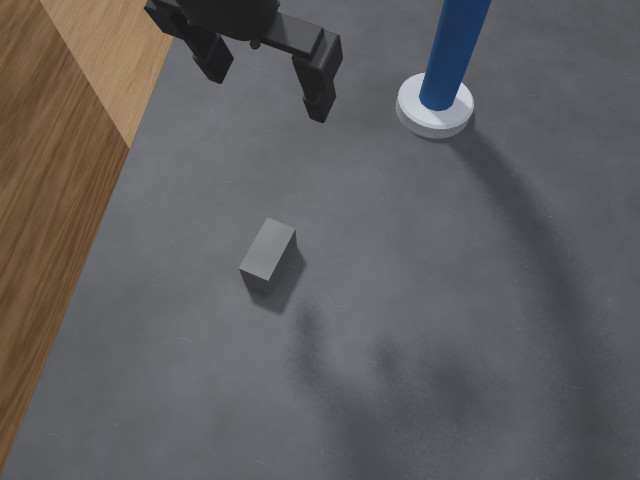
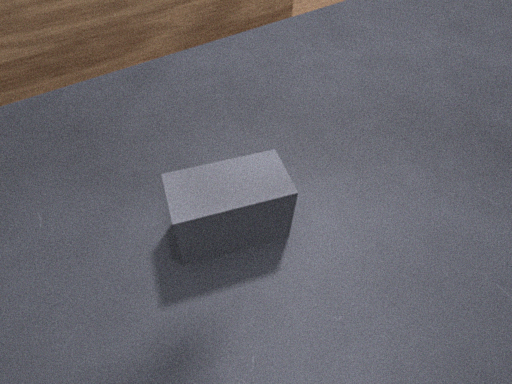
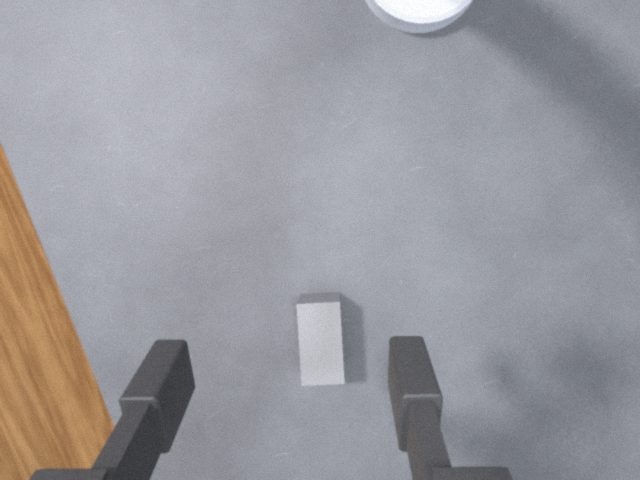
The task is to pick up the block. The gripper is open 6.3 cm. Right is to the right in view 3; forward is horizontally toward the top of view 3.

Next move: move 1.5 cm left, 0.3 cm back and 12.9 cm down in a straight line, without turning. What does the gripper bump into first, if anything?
Nothing
